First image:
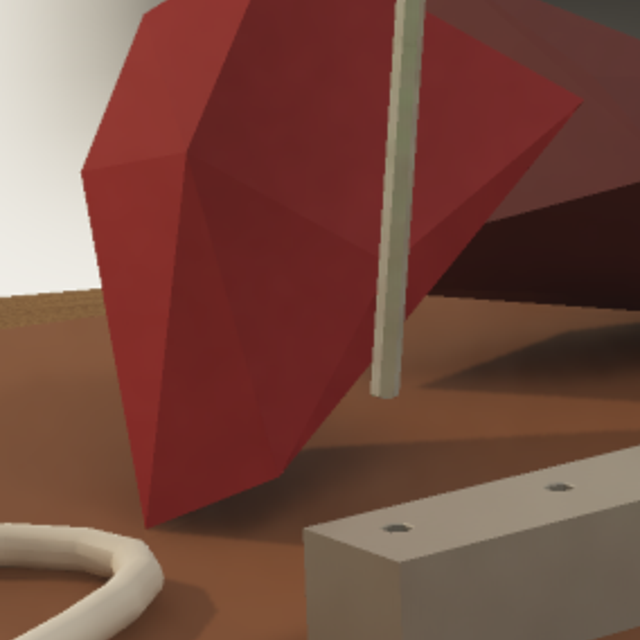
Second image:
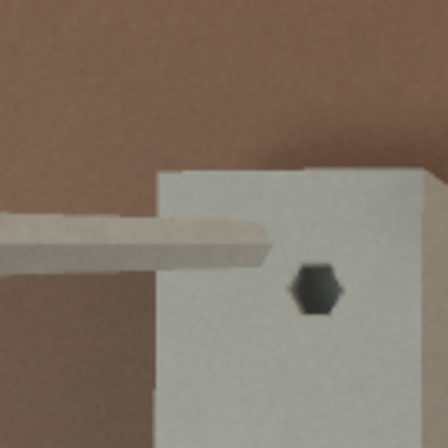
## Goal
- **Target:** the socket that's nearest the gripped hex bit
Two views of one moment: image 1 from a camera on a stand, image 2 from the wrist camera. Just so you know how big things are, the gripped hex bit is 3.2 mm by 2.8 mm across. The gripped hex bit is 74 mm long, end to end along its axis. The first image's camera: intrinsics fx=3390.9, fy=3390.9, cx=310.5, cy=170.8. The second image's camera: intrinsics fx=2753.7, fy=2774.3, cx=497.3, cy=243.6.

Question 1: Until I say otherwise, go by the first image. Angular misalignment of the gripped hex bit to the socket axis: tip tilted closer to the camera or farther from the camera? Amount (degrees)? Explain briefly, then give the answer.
Tip at (384, 395)
30 mm back along its center line: (402, 130)
If it were straight, that would be at (374, 130)
The difference has a component of 0.4 px farther from the camera
At about 1.55 px/mm, that's 0.4 / 1.55 = 0.3 mm
Its tail end leans asin(0.3 / 30) = 1° that way, so its tip points closer to the camera
Answer: Closer, 1°
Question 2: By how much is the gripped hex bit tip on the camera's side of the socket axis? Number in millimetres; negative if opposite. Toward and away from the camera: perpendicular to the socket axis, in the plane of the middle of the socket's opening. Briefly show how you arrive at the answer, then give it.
The first image: tip at (384, 395), socket at (397, 527)
The second image: tip at (248, 244), socket at (314, 290)
Let g be the gap along the axis, d the offset away from the first image's camera, and s the offset to the right in the first image
s ≈ -0.9 mm
In the first image it looks 14.6 mm out along the axis: 0.96 g + 0.28 d = 14.6
In the second image it looks 4.7 mm out along the axis: 0.21 g - 0.93 d + 0.31 s = 4.7
Solving: g = 15.7 mm, d = -1.8 mm
Answer: 1.8
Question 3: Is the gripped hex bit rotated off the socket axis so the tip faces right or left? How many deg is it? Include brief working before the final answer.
Tip at (384, 395)
30 mm back along its center line: (402, 130)
If it were straight, that would be at (374, 130)
The difference has a component of 27.3 px right
At about 9.09 px/mm, that's 27.3 / 9.09 = 3.0 mm
Its tail end leans asin(3.0 / 30) = 6° that way, so its tip points left
Answer: Left, 6°
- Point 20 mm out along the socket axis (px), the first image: (390, 355)
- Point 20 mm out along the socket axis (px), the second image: (245, 266)
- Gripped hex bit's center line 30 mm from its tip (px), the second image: (79, 244)
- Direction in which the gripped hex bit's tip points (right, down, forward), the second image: [0.19, 0.00, 0.98]
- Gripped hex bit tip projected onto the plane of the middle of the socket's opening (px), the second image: (303, 264)
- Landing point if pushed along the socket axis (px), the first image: (389, 531)
